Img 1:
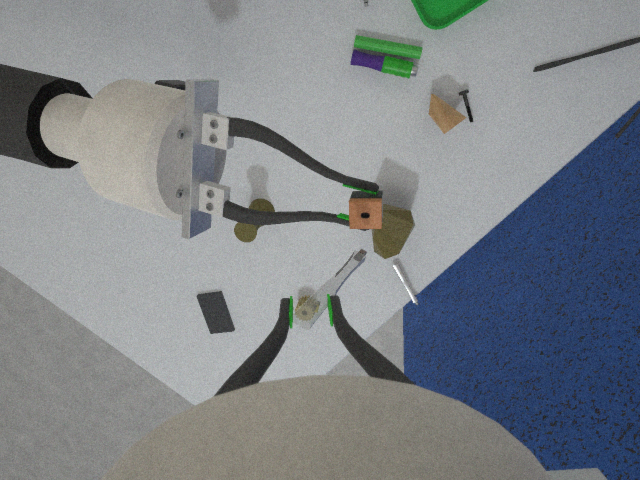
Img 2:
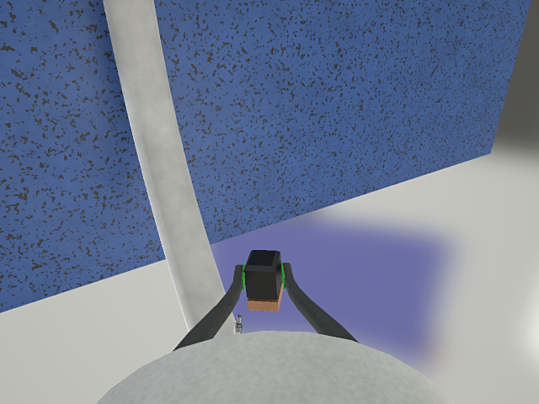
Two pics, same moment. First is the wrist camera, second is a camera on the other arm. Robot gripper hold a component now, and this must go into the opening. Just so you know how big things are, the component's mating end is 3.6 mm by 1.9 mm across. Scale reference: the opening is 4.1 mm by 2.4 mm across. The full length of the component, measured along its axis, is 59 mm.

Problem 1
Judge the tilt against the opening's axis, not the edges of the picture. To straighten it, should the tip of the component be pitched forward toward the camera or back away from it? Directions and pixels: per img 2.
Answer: The tip should be pitched forward toward the camera.

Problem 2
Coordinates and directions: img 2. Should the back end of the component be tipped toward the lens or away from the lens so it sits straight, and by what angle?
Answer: Away from the lens, 17°

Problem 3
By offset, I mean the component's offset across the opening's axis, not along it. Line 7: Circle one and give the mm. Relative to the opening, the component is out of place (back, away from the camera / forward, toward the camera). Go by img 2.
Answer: Back, away from the camera, 4 mm

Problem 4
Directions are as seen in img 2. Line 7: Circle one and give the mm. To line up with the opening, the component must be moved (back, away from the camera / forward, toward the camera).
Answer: Forward, toward the camera, 4 mm

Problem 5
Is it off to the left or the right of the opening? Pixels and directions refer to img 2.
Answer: left

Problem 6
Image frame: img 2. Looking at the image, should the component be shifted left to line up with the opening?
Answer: No

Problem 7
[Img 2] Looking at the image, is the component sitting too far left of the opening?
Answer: Yes

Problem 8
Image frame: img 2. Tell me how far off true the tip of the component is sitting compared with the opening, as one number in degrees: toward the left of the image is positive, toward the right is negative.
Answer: -12°
